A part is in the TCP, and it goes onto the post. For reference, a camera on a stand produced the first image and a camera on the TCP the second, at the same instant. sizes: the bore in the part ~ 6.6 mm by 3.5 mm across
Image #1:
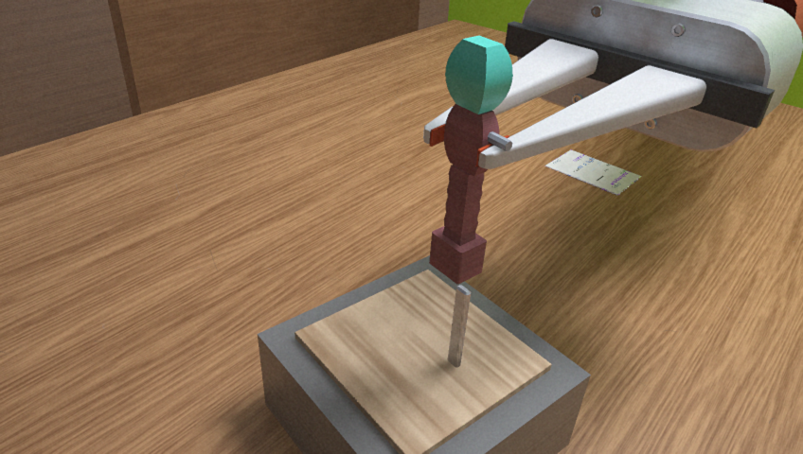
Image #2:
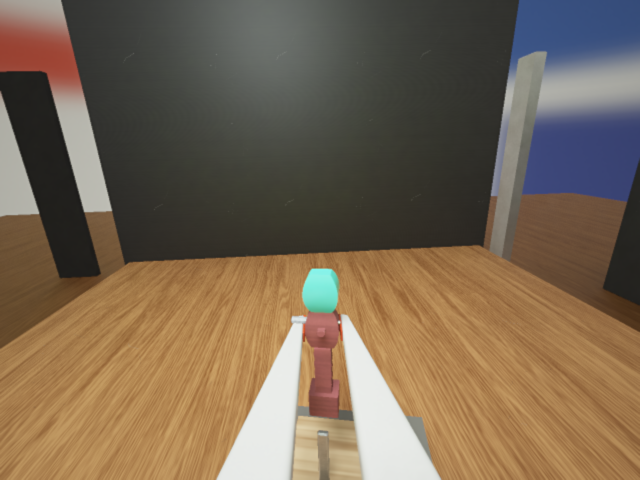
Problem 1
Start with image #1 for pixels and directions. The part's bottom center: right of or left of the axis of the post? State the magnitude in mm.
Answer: left, 4 mm
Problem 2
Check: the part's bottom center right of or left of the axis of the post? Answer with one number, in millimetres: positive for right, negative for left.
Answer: -4
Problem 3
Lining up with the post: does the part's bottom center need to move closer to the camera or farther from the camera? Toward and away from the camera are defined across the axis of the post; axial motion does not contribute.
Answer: farther
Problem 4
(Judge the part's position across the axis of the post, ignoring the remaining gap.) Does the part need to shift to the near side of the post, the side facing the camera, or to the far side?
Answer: far
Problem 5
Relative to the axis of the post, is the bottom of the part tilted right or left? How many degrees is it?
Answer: 0 deg
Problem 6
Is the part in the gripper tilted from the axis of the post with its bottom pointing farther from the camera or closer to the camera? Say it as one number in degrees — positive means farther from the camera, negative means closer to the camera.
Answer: 0
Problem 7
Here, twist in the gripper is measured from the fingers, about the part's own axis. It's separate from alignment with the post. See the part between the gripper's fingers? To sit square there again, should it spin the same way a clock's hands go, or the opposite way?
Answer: It should spin the opposite way to a clock's hands, by 8°.
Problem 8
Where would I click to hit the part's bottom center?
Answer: [455, 267]
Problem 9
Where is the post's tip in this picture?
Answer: [463, 288]
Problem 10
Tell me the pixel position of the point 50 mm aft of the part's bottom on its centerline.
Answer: [470, 138]
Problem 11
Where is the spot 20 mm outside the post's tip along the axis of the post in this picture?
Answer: [469, 244]
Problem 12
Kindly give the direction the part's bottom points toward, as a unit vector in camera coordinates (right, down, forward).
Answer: [-0.05, 0.83, 0.56]
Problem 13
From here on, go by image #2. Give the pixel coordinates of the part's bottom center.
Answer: [324, 407]
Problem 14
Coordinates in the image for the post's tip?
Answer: [322, 431]
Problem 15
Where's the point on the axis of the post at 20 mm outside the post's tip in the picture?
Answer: [321, 402]
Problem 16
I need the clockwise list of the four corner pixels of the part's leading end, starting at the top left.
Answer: [312, 397], [339, 399], [338, 418], [309, 415]
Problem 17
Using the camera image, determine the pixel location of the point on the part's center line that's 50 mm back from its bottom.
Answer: [322, 327]
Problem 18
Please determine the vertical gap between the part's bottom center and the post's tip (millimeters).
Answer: 11 mm
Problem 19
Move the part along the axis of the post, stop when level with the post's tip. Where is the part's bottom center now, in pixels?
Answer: [325, 423]
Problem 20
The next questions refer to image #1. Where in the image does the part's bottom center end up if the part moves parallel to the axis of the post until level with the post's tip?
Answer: [452, 292]
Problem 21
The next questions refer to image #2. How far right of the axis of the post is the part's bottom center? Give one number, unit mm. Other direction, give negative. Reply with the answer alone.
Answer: 1
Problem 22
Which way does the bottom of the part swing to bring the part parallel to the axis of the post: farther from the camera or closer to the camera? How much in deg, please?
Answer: 0 deg
